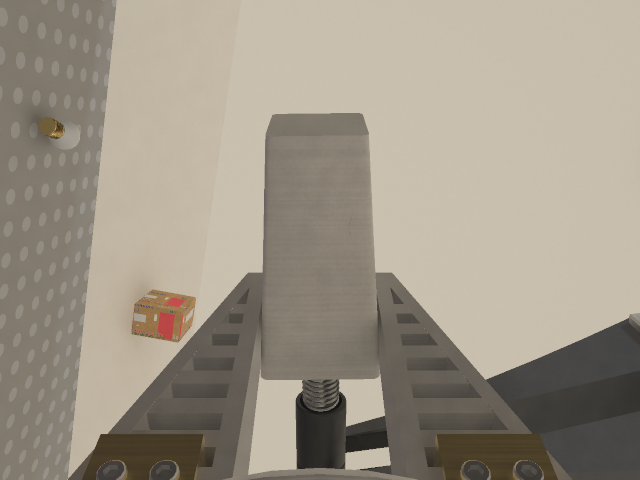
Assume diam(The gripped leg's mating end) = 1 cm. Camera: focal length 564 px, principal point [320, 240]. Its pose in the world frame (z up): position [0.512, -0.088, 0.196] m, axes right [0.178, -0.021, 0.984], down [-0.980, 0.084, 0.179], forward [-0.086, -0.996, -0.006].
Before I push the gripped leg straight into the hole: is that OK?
Not yet. Swing the gripped leg's back end 5 degrees further from the camera, pivoting on its tip. Shift the gripped leg 1.5 mm further from the camera. Then push it straight in.
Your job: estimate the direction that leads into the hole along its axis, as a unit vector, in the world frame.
[-0.95, -0.25, 0.17]
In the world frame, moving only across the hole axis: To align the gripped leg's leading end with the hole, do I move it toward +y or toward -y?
-y
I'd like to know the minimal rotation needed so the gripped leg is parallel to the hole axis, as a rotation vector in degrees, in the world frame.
[-1, -1, -5]
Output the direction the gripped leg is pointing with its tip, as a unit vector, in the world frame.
[-0.92, -0.34, 0.17]
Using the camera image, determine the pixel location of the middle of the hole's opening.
[320, 399]
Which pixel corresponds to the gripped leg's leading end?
[321, 399]
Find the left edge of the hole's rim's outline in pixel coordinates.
[299, 399]
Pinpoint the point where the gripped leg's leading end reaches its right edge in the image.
[338, 399]
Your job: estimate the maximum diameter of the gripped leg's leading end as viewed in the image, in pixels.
36
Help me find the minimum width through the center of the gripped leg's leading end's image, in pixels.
24
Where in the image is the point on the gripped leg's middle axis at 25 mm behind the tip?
[319, 320]
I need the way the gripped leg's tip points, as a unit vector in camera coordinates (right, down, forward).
[0.01, 0.91, 0.42]
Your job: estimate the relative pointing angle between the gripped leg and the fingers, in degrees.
96
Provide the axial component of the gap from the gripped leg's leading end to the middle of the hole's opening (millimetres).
1.1
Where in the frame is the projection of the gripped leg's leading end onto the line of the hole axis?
[320, 396]
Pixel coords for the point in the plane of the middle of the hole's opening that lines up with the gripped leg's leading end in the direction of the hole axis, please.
[321, 403]
